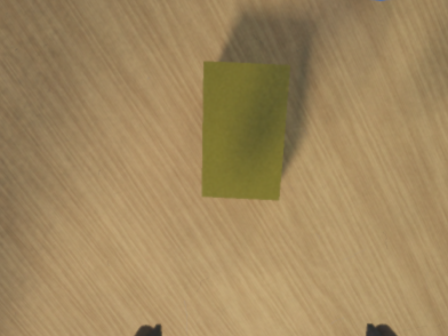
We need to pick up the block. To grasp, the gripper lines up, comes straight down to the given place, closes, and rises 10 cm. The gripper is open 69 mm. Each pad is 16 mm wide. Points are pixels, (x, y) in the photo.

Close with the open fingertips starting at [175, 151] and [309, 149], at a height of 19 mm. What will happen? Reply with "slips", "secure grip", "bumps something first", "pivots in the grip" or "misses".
secure grip
